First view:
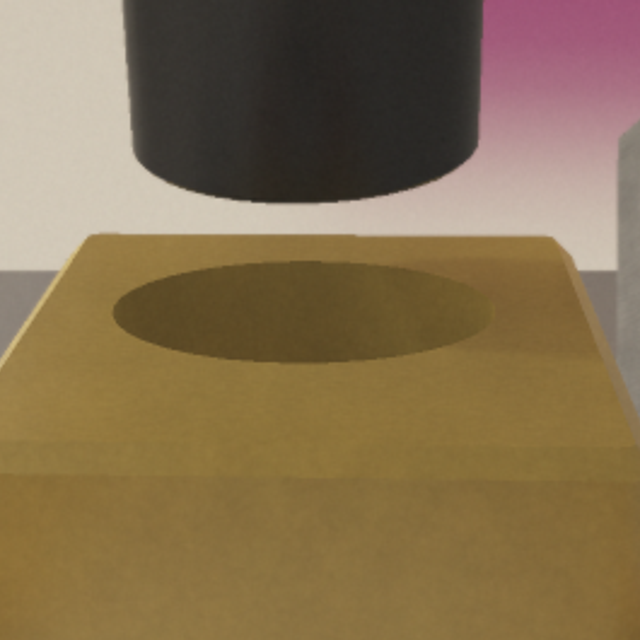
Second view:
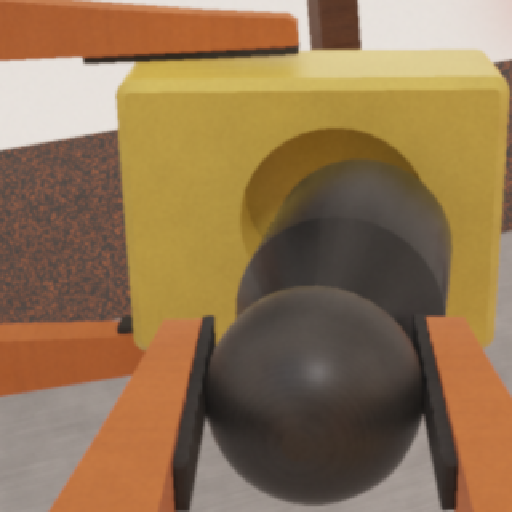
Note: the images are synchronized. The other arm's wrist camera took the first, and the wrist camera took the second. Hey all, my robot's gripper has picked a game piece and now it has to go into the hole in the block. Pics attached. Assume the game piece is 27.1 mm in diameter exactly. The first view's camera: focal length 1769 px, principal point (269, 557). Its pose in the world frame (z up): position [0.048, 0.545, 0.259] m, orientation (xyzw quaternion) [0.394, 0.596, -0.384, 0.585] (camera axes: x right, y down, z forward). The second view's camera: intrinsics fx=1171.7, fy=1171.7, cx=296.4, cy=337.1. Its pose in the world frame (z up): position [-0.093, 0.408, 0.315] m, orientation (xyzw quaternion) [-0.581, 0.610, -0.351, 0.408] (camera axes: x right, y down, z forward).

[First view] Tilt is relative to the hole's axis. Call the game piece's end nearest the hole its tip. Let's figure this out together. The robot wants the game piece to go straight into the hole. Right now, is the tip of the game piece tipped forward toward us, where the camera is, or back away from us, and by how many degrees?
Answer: Back away from us, 8 degrees.
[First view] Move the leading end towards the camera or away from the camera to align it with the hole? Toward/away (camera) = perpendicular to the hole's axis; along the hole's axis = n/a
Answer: towards
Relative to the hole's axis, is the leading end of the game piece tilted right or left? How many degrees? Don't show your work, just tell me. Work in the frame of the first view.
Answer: 1° right
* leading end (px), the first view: (305, 145)
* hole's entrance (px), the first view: (303, 307)
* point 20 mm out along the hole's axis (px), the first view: (303, 45)
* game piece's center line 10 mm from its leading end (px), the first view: (302, 16)
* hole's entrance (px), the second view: (334, 220)
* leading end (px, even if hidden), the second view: (361, 246)
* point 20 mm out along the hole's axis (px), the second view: (337, 265)
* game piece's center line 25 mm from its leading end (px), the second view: (342, 308)
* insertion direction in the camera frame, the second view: [0.01, -0.41, 0.91]
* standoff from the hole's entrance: 11.9 mm
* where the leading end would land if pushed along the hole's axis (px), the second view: (358, 220)
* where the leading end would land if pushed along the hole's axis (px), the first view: (305, 294)
